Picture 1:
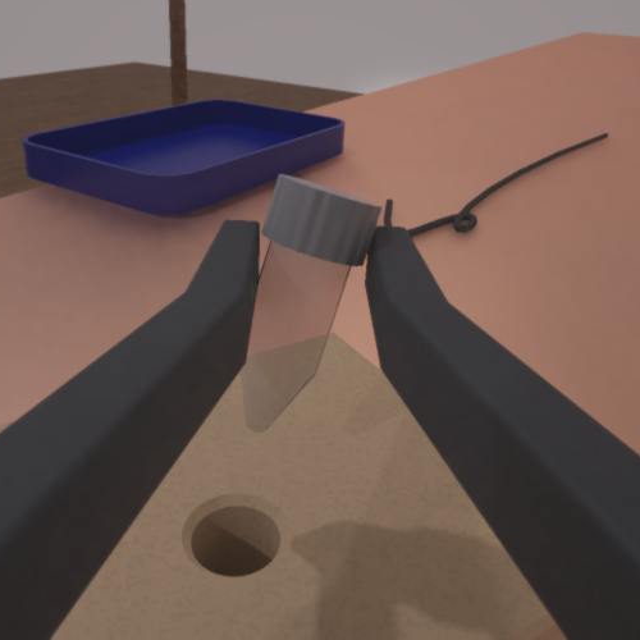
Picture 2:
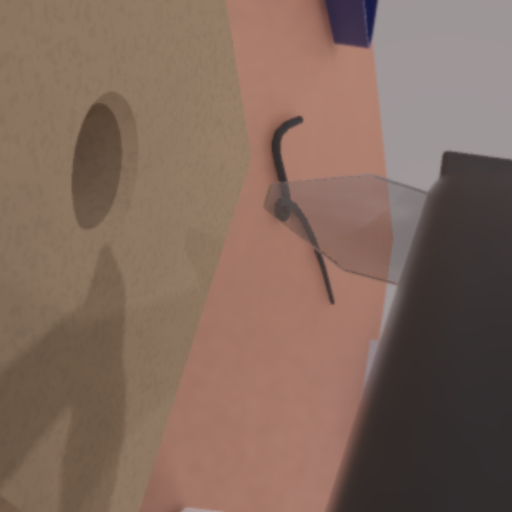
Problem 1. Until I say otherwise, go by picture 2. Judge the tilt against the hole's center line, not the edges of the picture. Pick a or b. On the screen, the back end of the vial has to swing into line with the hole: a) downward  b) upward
b

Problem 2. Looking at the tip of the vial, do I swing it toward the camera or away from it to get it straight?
Away

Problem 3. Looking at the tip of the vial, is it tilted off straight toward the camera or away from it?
Toward

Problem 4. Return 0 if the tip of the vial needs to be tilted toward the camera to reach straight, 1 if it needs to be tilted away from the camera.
1

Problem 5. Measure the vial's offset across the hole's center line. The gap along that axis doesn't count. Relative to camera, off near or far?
Far

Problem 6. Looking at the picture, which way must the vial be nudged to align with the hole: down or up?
Up
